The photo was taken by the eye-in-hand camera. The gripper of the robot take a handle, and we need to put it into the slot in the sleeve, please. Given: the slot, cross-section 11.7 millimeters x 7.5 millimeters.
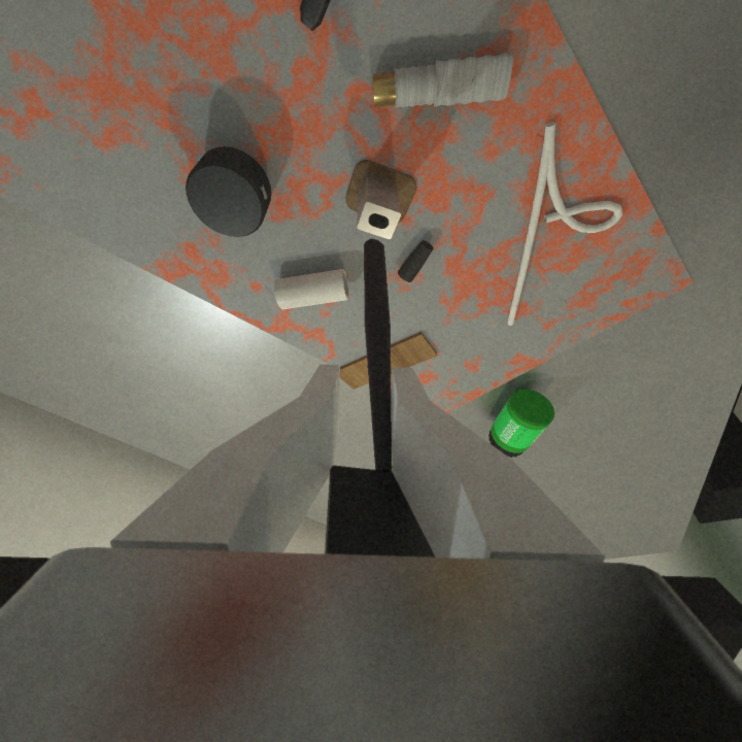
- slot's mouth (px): x=378, y=221
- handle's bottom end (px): x=373, y=242
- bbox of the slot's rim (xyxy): [368, 213, 389, 229]
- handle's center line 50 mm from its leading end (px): x=376, y=307
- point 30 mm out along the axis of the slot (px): x=380, y=251
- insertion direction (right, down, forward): [-0.02, -0.76, 0.65]
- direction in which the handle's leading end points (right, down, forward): [-0.02, -0.76, 0.65]
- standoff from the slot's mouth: 22.3 mm
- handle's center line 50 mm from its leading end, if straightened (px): x=376, y=307
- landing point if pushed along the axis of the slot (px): x=373, y=220

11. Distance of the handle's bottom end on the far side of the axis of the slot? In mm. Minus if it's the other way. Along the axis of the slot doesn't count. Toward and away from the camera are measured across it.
-0.5

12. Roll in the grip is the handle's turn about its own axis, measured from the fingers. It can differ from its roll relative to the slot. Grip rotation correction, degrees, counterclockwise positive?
+15°

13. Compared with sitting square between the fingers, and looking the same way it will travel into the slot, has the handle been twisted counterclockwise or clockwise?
clockwise

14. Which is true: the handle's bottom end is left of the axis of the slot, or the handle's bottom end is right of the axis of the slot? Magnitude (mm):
left, 3.1 mm

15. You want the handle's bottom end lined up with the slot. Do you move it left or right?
right

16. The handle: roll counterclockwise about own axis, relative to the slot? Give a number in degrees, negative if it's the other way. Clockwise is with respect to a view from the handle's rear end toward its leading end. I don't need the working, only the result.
3

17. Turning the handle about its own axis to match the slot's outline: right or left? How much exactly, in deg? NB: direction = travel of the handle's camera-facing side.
right, 3 degrees
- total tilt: 0 degrees
